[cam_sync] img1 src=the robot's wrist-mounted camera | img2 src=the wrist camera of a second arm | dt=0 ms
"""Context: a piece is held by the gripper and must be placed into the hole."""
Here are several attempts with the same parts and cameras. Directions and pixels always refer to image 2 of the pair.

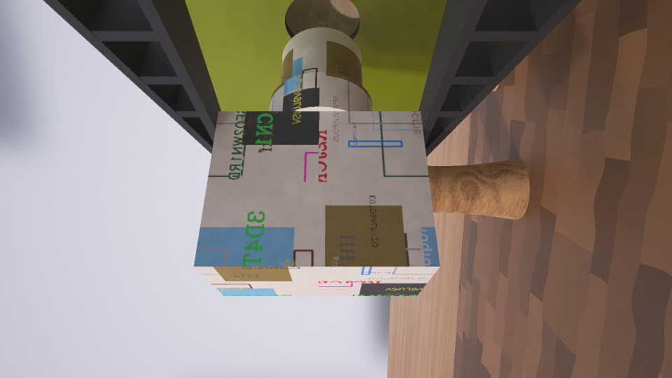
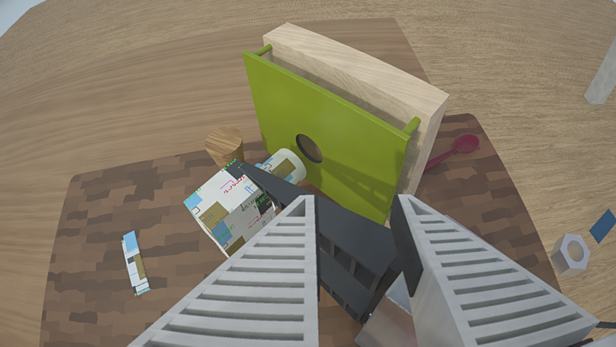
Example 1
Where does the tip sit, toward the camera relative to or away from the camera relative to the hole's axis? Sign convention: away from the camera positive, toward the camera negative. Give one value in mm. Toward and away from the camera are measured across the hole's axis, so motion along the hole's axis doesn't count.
0.0
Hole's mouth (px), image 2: (308, 148)
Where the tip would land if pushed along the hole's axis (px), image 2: (308, 148)

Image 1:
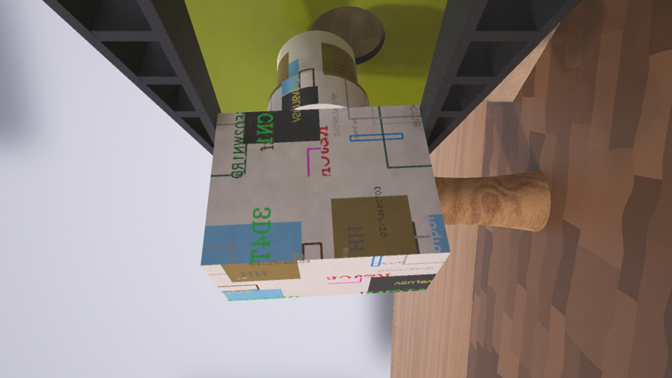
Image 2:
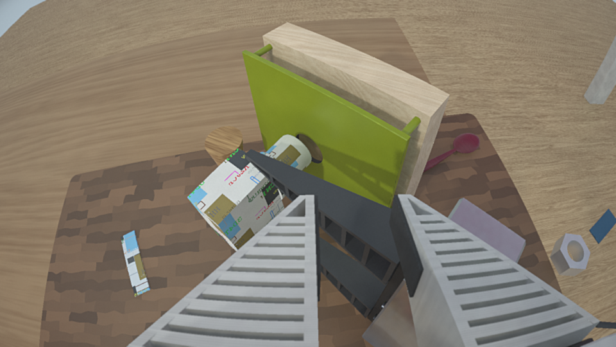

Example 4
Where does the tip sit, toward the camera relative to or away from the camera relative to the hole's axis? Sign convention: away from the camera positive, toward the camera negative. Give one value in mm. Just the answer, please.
-9.8
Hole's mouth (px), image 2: (308, 148)
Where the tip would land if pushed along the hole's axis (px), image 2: (308, 139)

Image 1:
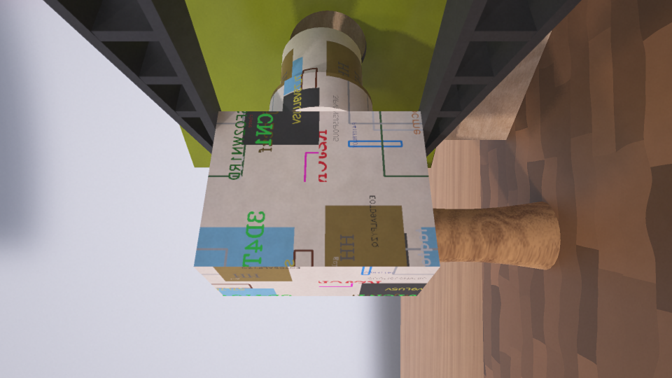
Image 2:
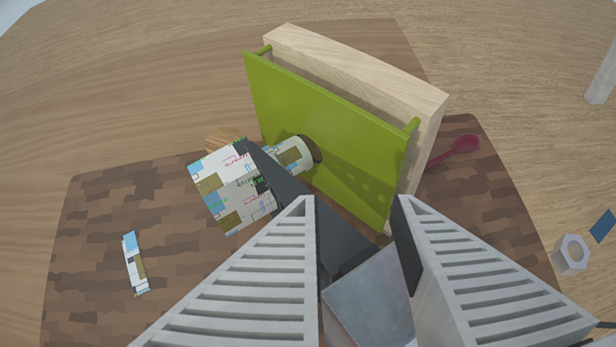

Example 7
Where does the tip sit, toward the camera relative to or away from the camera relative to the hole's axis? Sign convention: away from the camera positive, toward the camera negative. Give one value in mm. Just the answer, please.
-1.7
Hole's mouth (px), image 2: (308, 148)
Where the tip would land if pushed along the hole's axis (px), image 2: (308, 147)

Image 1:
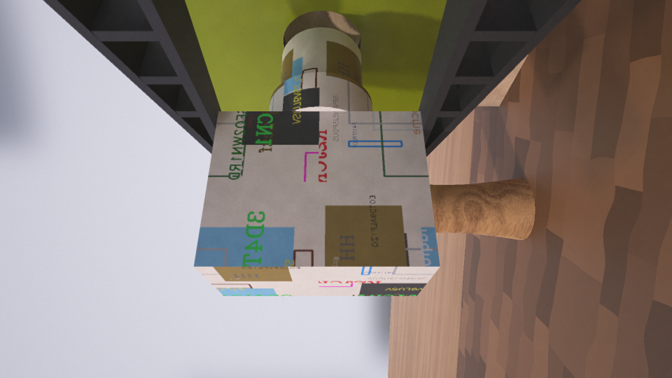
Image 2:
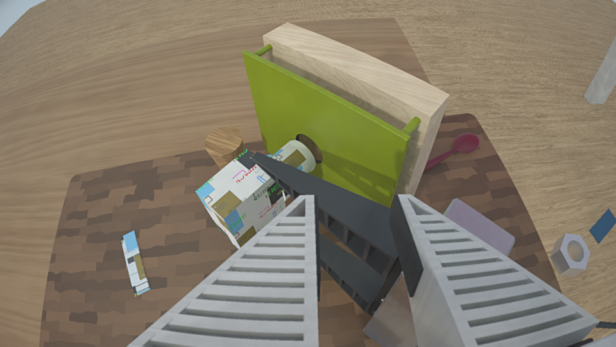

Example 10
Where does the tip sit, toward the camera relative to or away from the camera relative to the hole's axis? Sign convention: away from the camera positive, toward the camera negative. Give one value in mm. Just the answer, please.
0.0
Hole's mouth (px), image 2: (308, 148)
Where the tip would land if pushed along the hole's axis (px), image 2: (308, 148)

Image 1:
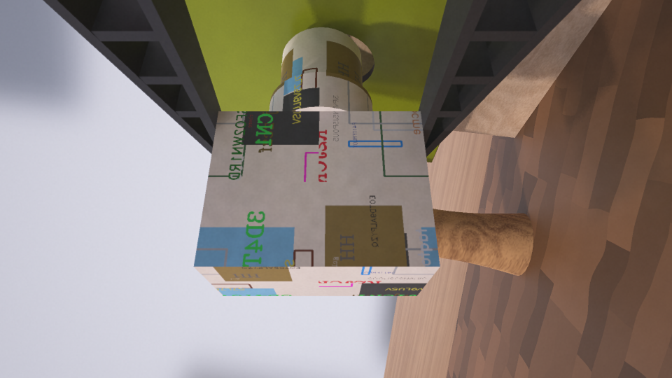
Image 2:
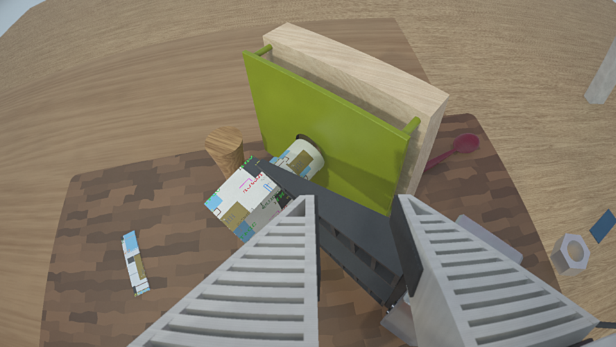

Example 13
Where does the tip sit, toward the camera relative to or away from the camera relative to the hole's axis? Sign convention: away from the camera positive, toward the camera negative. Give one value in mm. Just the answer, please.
-7.2
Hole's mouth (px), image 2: (308, 148)
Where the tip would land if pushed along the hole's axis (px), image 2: (314, 148)

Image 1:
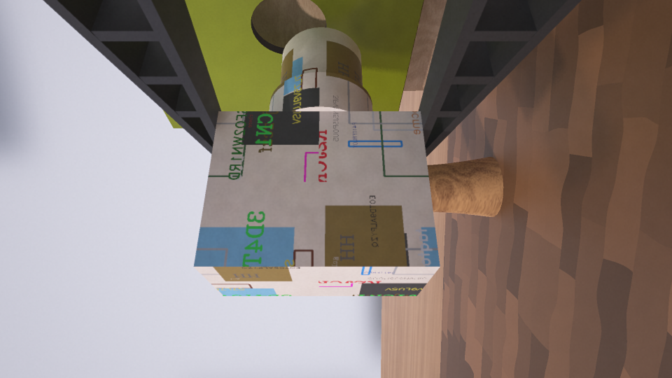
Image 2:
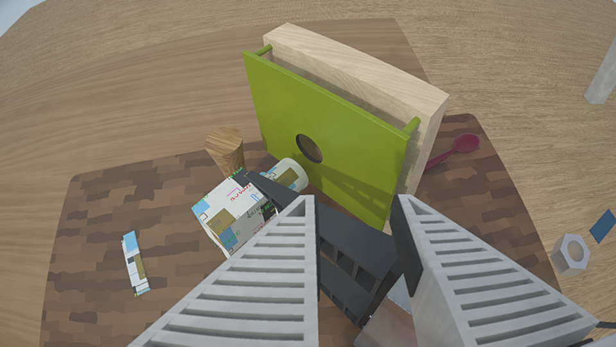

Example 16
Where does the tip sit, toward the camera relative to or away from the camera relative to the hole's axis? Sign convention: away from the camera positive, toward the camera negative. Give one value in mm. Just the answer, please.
10.1
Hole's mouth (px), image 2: (308, 148)
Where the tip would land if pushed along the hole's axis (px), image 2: (310, 158)
